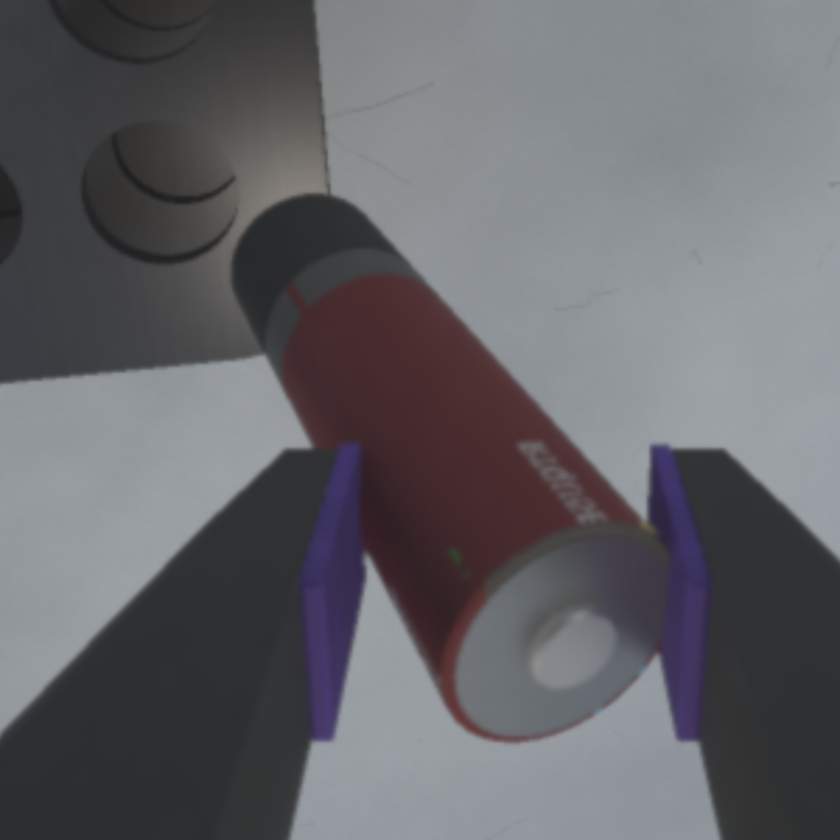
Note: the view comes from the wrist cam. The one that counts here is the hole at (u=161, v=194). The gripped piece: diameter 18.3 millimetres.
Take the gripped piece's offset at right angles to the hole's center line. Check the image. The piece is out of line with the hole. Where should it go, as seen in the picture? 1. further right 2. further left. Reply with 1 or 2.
2

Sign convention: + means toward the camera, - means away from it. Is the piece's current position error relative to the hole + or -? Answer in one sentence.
The error is -.

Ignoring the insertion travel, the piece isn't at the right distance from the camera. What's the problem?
It's too far from the camera.

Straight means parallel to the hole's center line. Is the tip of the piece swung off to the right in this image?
No.

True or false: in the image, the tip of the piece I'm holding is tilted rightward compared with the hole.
False

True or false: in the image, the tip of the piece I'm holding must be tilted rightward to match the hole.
True
